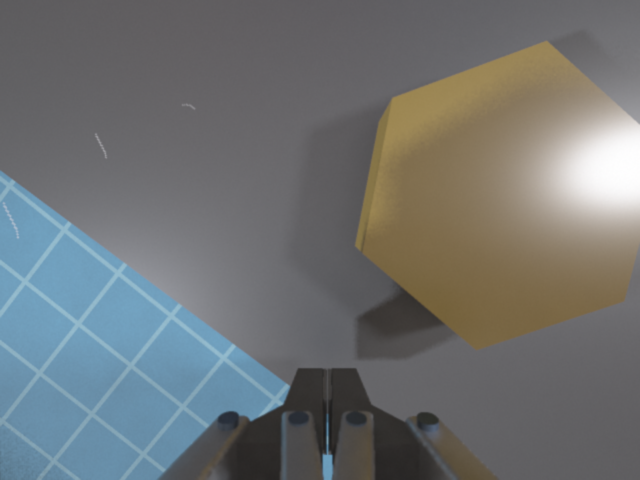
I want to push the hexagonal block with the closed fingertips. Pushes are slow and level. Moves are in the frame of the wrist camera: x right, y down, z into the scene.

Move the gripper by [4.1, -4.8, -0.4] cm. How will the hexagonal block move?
It slides along with almost no turn.

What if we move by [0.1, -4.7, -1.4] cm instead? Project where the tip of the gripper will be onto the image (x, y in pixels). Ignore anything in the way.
[331, 240]

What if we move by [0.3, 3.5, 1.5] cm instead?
[334, 472]
